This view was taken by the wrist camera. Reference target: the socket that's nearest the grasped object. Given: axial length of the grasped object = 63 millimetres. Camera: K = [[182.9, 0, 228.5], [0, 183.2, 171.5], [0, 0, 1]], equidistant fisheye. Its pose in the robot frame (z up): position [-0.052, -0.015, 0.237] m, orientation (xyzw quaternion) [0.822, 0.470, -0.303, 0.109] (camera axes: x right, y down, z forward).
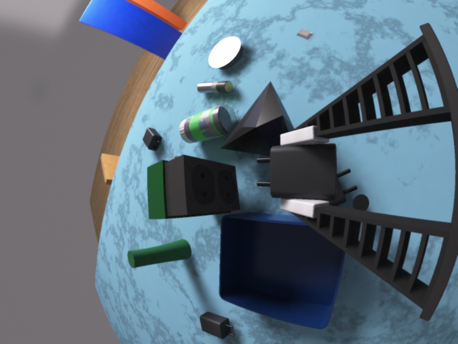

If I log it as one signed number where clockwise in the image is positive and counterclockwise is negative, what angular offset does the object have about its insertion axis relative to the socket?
-6°
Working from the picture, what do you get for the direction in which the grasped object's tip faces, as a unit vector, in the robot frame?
[-0.53, -0.84, 0.05]
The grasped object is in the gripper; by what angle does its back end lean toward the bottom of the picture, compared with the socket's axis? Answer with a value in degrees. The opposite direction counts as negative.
+12
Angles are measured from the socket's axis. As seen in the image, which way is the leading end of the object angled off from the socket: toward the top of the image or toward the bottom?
top
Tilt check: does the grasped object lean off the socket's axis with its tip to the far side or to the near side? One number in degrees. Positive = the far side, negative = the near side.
0
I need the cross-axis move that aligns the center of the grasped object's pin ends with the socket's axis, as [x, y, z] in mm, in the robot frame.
[0.0, 0.0, 0.0]
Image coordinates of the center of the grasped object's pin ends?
[257, 171]
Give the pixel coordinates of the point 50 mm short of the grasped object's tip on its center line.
[319, 171]
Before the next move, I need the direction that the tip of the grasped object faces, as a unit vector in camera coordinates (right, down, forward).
[-0.83, 0.00, 0.56]
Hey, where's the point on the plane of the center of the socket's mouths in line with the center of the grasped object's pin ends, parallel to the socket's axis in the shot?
[203, 184]
